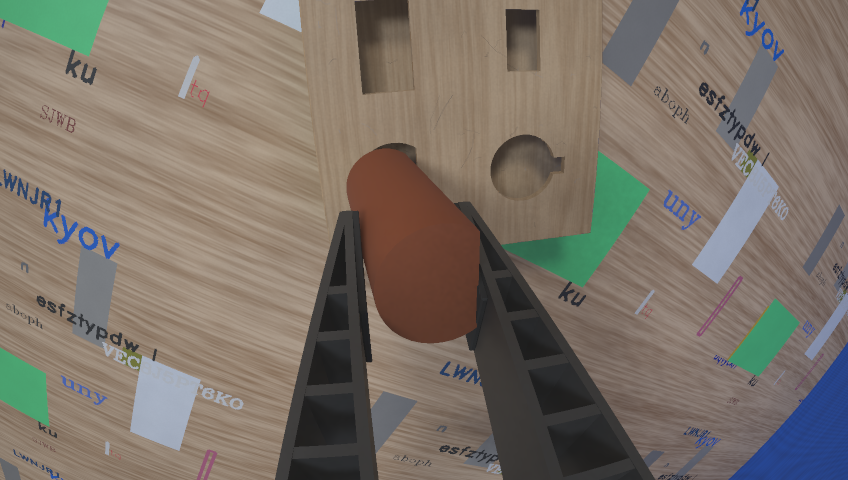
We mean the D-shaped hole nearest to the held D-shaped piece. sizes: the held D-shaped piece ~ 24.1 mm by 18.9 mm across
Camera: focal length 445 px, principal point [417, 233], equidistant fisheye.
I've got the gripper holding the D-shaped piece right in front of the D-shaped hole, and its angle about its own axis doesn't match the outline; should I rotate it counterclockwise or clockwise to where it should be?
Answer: Rotate it 2° counterclockwise.
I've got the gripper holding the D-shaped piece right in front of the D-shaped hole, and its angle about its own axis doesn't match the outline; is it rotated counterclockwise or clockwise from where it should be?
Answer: It's rotated 2° clockwise from where it should be.
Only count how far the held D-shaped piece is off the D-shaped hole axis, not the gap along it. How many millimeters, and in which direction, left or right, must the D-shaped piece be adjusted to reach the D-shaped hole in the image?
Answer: 3.8 mm, right
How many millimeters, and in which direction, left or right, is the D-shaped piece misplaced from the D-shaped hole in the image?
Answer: 3.8 mm, left
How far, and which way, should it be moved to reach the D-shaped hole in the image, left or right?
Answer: 3.8 mm right
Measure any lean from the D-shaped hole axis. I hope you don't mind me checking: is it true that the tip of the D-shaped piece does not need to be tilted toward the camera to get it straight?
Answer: No
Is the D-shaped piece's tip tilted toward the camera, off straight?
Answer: No.
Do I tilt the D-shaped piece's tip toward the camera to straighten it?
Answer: Yes.
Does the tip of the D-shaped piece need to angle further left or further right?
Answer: Further right
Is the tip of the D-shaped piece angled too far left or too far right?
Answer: Too far left
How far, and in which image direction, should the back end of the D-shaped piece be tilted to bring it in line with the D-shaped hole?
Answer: 5° to the left
